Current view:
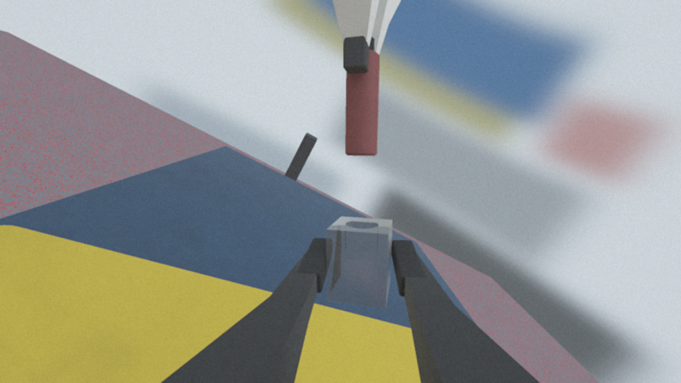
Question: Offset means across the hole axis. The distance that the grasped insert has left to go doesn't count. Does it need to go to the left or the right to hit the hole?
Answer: right
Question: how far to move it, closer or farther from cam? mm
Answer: farther, 6.4 mm
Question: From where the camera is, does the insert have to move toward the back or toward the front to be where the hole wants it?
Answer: back
